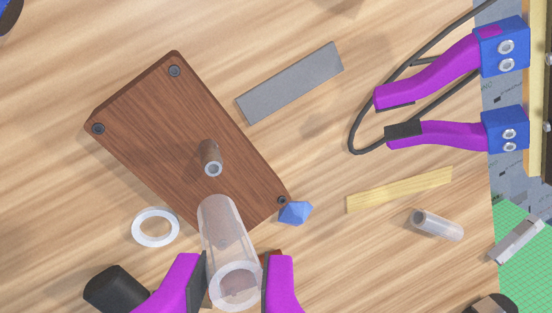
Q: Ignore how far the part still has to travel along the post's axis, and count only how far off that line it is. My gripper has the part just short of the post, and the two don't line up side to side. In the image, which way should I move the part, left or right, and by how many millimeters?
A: Right, 2.8 mm
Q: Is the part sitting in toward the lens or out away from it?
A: out
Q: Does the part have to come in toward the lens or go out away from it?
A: in
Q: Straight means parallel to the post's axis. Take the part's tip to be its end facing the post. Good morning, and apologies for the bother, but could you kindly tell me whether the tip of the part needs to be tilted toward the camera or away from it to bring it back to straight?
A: Toward
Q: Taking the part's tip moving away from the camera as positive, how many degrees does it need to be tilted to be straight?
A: -10°
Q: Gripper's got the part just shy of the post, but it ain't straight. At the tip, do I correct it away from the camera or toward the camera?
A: Toward
